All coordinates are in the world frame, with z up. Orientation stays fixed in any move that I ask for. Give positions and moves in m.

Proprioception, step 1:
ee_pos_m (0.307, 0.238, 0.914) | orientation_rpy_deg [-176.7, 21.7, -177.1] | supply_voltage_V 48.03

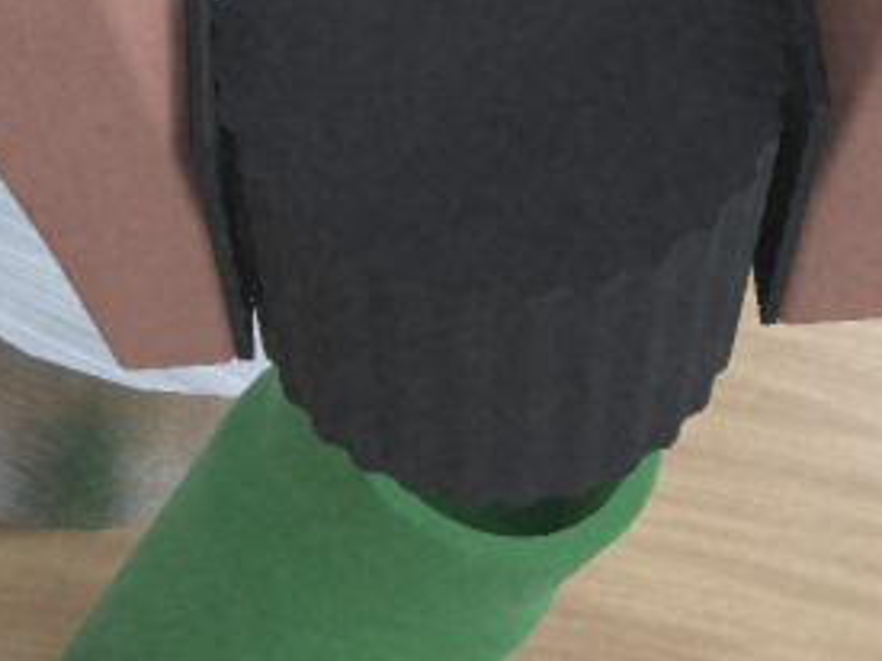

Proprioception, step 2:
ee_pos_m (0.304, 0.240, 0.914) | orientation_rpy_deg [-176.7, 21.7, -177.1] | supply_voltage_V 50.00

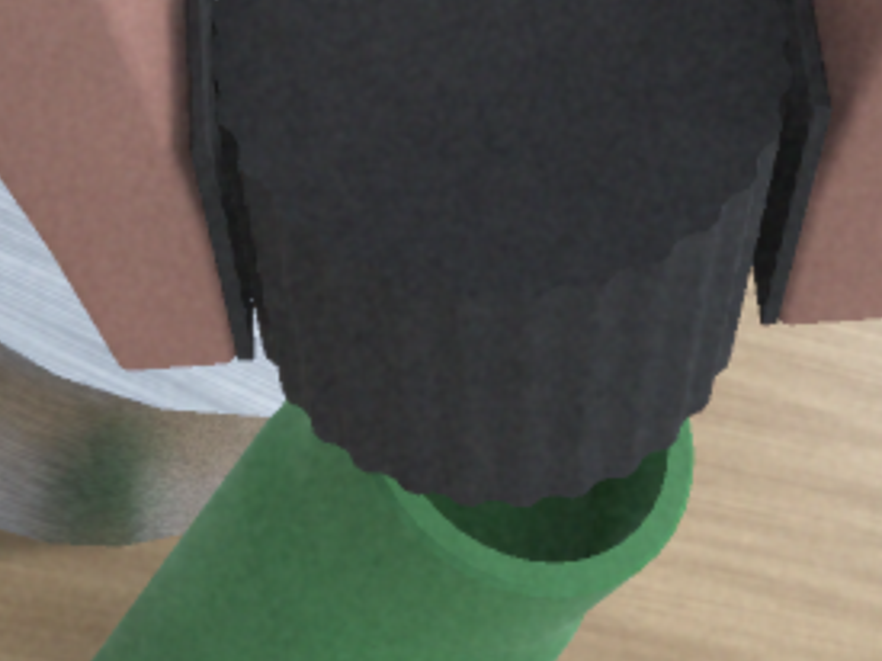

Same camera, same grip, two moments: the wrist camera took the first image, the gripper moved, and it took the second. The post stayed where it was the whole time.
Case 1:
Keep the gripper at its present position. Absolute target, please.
(0.304, 0.240, 0.914)
